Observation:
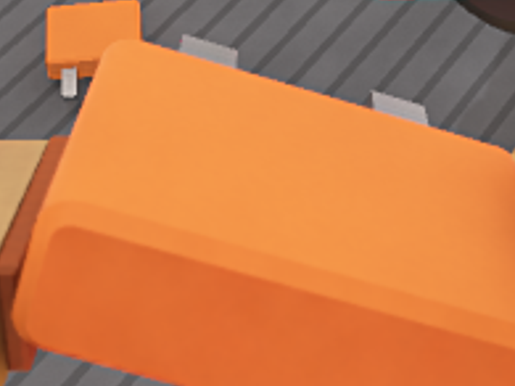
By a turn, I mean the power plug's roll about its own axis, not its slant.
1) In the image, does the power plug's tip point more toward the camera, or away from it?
away
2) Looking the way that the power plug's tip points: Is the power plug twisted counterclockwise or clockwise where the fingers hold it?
clockwise
